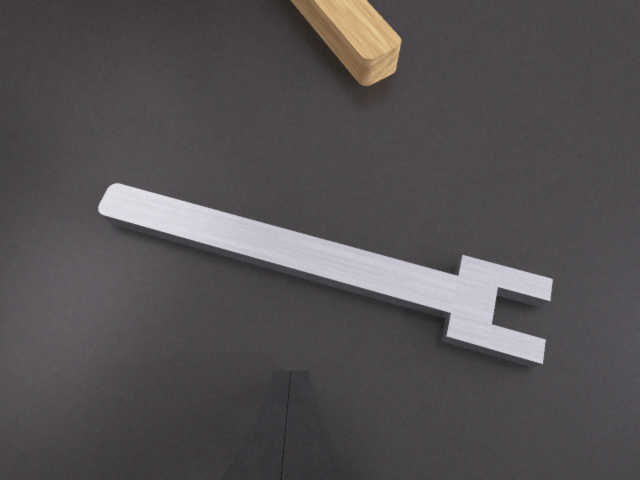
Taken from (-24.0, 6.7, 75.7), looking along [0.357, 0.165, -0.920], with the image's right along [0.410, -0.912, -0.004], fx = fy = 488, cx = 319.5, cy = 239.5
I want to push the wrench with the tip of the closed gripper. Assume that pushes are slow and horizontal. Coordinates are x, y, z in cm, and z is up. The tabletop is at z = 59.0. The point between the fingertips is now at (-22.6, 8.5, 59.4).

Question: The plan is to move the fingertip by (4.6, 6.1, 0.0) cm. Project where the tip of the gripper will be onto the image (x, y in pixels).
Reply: (197, 198)

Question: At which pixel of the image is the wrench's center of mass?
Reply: (333, 264)

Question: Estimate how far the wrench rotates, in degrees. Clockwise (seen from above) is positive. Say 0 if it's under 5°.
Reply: 12
